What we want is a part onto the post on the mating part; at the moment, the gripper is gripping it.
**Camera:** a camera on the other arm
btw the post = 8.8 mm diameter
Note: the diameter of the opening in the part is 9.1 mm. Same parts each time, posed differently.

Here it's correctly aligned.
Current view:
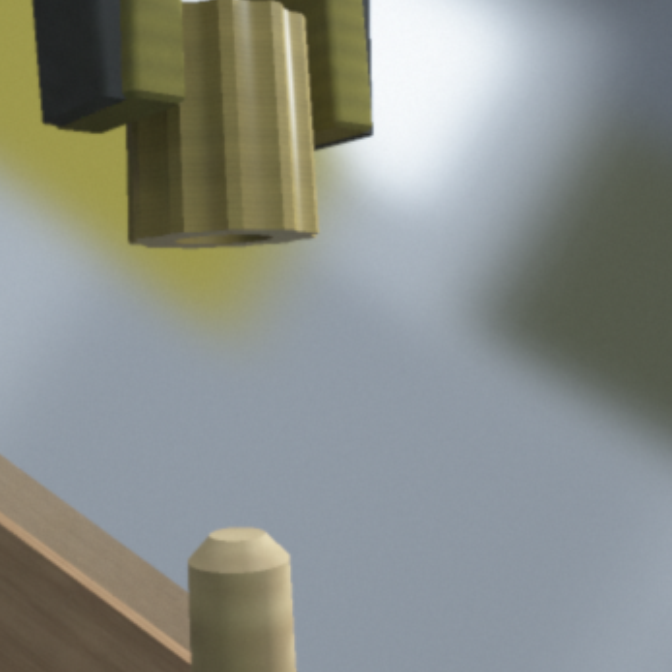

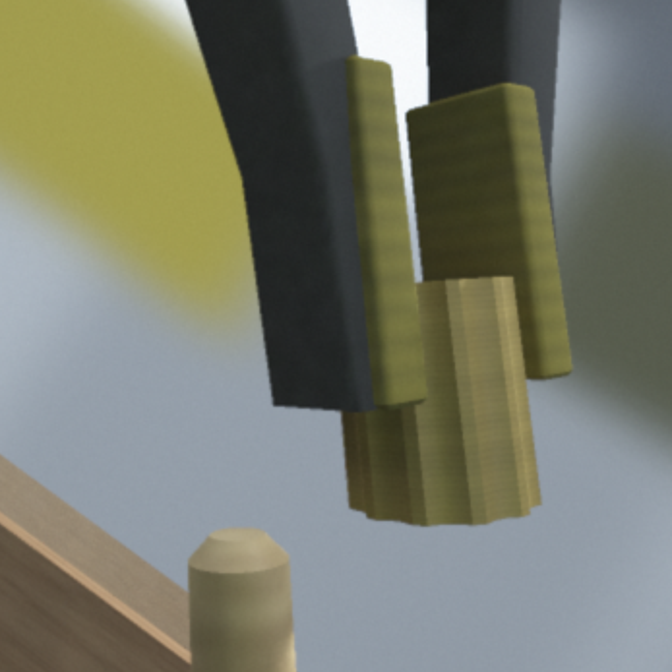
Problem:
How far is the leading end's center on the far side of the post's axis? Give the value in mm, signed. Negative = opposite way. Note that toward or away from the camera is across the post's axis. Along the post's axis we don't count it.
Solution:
+9.4
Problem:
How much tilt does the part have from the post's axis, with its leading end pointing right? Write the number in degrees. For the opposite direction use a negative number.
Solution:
+1
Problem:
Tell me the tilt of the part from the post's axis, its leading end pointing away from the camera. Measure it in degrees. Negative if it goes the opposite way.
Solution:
+1
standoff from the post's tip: 0.4 mm

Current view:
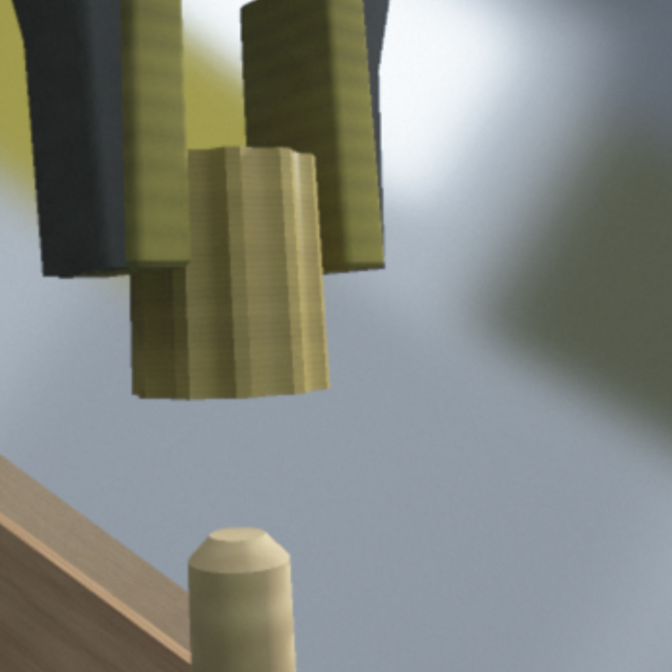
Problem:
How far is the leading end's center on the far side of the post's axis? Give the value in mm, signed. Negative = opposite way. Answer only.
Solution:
0.0
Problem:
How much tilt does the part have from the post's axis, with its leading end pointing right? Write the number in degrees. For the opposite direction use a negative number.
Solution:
0
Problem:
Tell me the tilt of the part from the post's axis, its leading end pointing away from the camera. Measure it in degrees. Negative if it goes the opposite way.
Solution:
0
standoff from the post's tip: 12.0 mm

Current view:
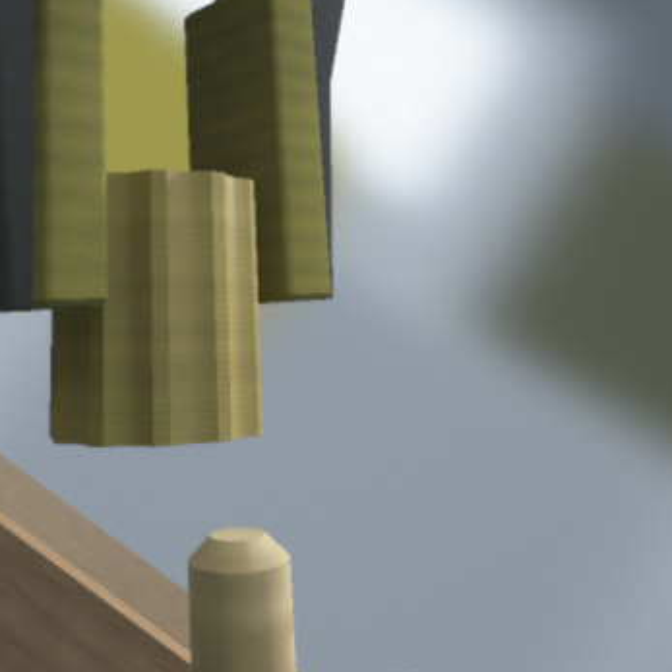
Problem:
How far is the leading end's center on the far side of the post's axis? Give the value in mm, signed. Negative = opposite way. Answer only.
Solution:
-5.4
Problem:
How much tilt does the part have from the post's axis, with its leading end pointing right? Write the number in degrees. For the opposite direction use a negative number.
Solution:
-1
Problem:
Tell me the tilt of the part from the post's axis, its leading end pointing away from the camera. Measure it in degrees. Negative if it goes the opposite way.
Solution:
-1
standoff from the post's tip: 9.2 mm

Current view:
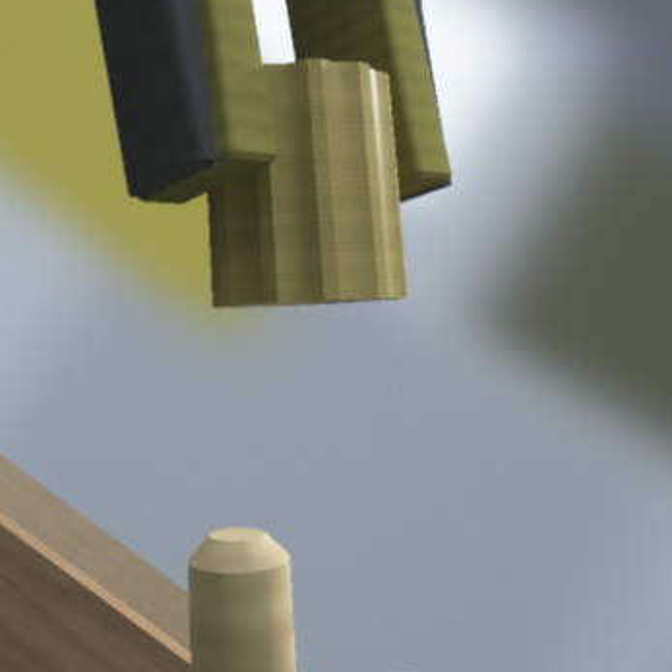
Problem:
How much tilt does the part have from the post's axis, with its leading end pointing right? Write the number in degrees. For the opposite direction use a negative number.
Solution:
0
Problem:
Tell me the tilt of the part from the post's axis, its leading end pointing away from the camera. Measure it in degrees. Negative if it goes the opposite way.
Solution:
0
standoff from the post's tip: 19.4 mm

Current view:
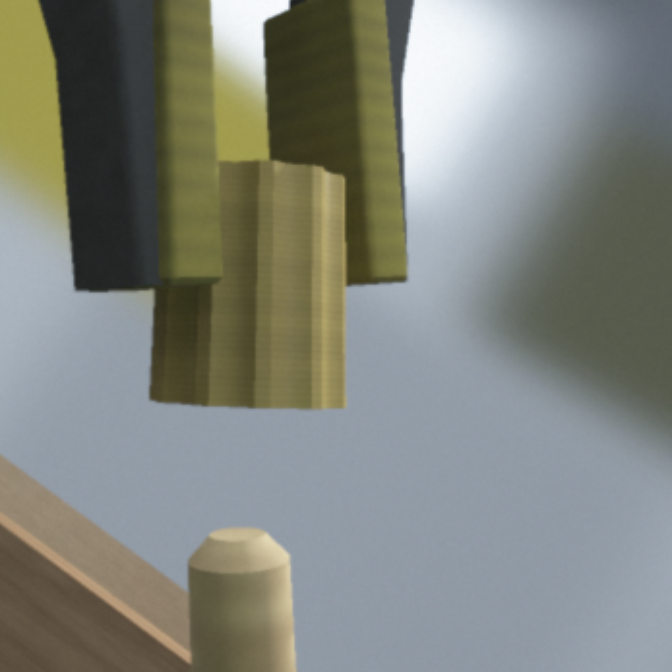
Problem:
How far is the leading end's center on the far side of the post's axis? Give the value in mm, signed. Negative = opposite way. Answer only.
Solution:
+0.9
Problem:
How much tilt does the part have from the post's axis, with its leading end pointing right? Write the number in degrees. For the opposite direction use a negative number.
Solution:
-4
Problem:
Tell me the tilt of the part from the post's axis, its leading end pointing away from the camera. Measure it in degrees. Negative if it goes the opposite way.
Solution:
-3
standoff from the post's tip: 10.8 mm

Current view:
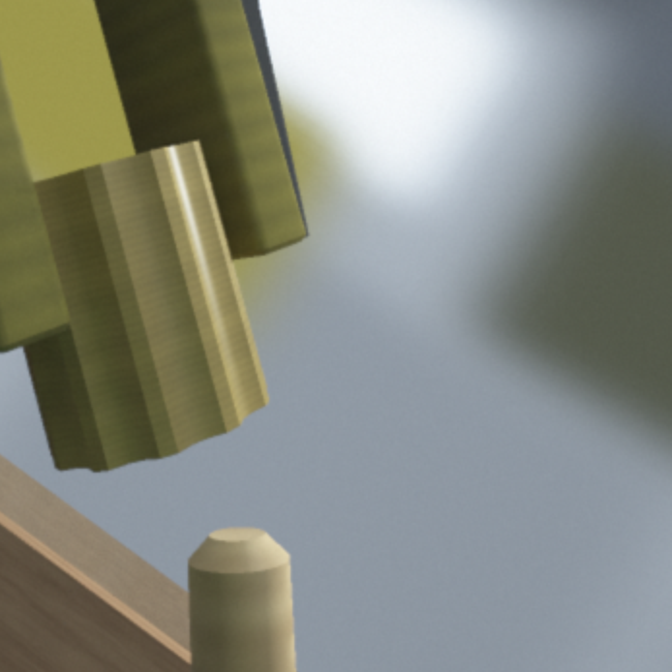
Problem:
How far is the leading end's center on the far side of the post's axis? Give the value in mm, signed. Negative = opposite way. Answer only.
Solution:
-9.4
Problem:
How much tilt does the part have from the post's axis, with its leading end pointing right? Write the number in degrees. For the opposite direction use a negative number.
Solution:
+13
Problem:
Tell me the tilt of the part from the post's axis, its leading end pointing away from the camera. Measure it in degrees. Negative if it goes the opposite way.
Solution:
+9
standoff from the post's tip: 10.5 mm

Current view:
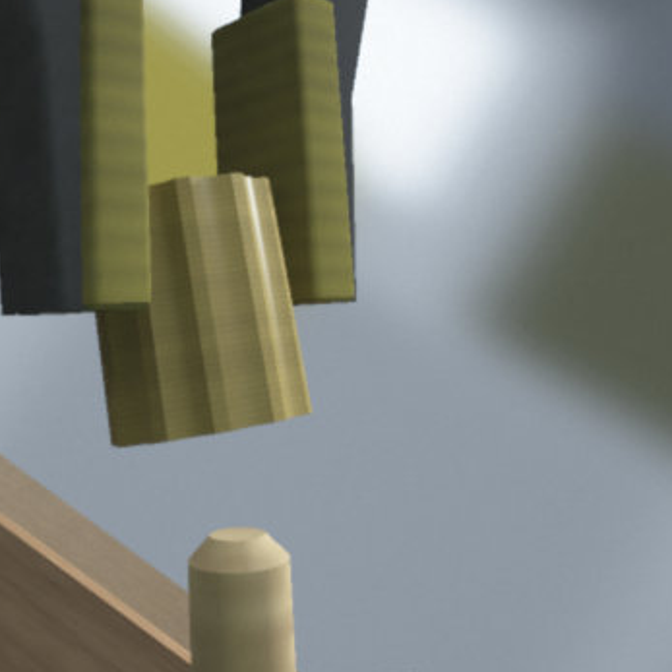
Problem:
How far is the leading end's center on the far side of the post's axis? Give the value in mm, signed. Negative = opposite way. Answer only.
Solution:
-1.6
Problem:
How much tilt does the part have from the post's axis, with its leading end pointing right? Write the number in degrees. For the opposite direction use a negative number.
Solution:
+7
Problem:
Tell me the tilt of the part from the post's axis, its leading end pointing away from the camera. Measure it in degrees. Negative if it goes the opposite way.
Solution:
-4
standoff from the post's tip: 9.0 mm
